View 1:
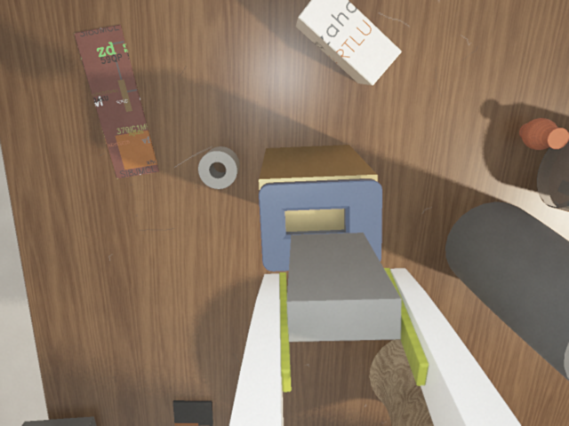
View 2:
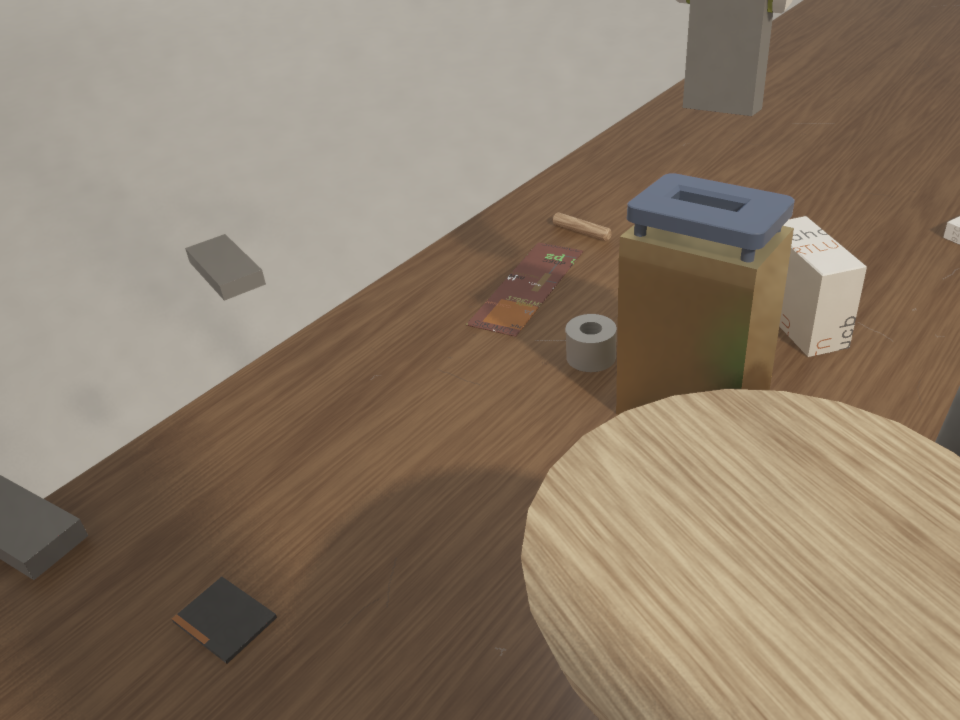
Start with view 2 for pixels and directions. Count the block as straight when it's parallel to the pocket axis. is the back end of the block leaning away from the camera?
yes

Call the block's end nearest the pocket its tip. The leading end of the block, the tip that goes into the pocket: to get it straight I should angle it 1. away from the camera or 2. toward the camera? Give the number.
1

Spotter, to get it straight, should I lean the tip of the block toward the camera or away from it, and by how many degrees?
Away from the camera, 1.7°

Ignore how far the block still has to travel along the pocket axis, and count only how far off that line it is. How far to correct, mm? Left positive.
2 mm

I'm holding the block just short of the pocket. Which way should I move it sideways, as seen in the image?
Left.

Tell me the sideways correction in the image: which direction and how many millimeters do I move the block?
Left, 2 mm
